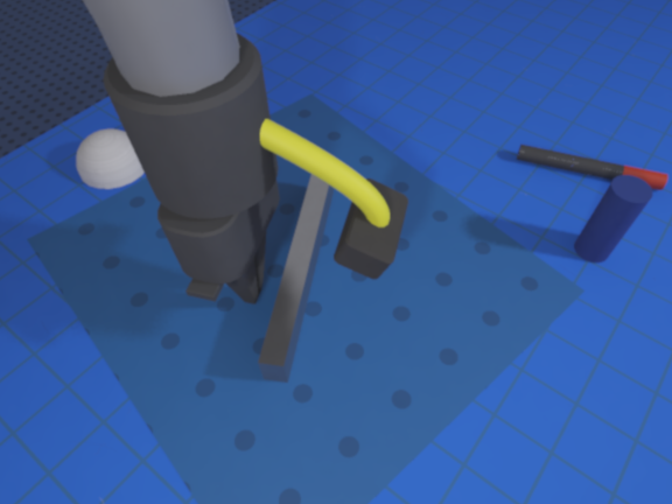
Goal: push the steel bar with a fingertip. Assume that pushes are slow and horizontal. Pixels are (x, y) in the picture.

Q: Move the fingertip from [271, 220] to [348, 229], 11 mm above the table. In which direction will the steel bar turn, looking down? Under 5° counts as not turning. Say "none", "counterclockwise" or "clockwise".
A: clockwise
